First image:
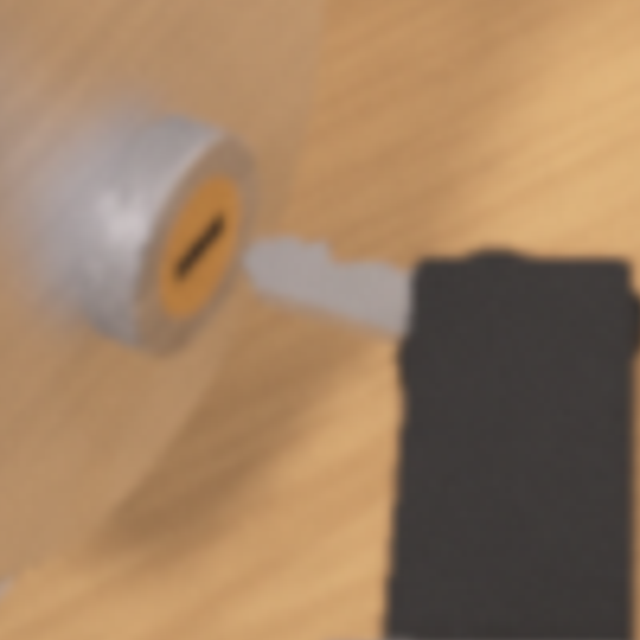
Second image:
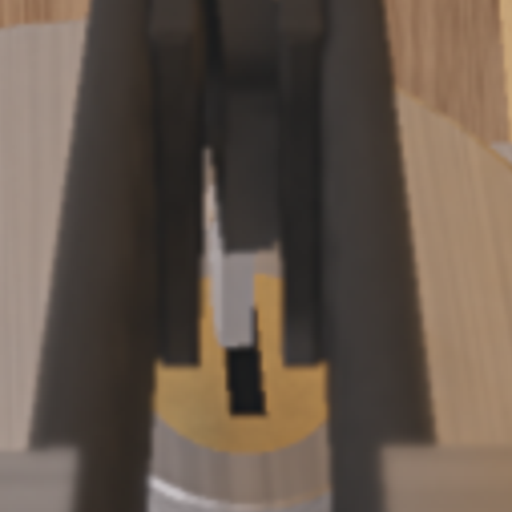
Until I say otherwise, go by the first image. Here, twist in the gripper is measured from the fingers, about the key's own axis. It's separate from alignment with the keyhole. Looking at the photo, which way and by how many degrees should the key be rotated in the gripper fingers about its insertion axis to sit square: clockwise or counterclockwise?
clockwise, 5°

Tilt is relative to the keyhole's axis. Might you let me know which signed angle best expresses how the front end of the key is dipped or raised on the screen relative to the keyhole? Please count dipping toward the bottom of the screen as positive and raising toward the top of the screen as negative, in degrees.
+2°

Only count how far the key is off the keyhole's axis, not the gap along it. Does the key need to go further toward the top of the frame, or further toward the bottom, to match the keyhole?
Further toward the bottom

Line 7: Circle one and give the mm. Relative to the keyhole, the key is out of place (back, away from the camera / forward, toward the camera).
Forward, toward the camera, 0.9 mm

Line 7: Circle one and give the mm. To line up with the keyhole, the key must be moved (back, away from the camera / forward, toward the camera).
Back, away from the camera, 0.9 mm

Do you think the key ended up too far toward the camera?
Yes
